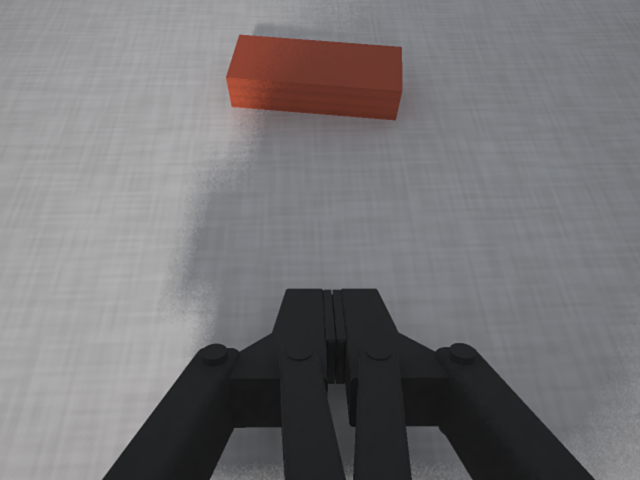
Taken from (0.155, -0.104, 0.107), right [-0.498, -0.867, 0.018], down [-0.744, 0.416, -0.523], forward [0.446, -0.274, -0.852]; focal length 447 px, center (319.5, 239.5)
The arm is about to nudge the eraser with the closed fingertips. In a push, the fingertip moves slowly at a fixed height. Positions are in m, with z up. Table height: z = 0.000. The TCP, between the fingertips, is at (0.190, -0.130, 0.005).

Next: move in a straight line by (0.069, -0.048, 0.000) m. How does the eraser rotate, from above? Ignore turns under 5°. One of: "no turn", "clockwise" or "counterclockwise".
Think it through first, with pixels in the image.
The push goes from (331, 308) to (350, 80).
In the image, it goes mostly up.
The center of mass is at (316, 77).
The push's line passes right of the center of mass.
Pushing up, right of the center of mass, turns it counterclockwise.
Answer: counterclockwise

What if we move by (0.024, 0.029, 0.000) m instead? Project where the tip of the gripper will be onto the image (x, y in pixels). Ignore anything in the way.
(183, 284)

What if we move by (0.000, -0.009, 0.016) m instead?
(371, 259)
